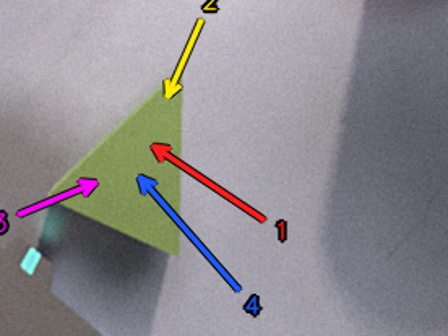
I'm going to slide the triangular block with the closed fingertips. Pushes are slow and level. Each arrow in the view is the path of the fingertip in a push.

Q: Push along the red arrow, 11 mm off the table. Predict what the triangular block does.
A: It slides, and turns counterclockwise by about 30° (seen from above).

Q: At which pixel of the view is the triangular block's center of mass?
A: (135, 168)

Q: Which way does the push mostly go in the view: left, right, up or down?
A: left

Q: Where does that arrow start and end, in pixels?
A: From (263, 219) to (154, 146)
